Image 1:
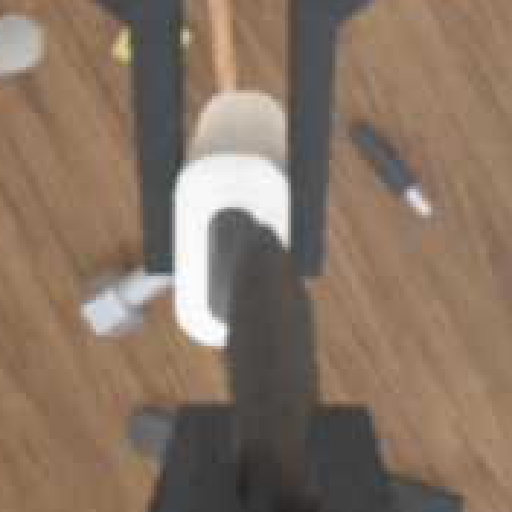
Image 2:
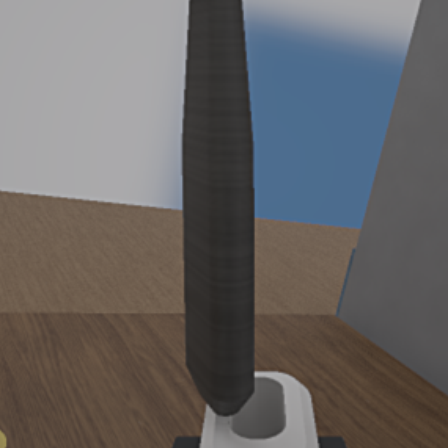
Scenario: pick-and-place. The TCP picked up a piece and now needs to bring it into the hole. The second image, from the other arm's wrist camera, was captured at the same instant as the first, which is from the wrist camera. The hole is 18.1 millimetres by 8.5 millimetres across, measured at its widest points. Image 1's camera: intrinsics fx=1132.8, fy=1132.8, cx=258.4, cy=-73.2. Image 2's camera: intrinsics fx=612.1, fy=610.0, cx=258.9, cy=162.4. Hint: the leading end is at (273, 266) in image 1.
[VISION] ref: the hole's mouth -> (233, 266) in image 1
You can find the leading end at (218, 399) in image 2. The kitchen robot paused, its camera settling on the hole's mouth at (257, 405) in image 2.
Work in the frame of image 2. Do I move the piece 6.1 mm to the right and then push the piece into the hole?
No. Twist the piece 26.6 deg clockwise, as seen from its back end. Then make that move, and slide it straight in.
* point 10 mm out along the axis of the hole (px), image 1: (230, 289)
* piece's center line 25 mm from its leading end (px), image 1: (273, 331)
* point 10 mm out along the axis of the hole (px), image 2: (257, 344)
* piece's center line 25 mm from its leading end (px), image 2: (217, 244)
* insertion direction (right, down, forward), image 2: [0.00, 0.99, 0.15]
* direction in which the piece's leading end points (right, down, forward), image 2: [0.00, 0.99, 0.14]
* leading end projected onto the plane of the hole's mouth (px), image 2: (218, 406)
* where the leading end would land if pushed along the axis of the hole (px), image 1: (273, 264)
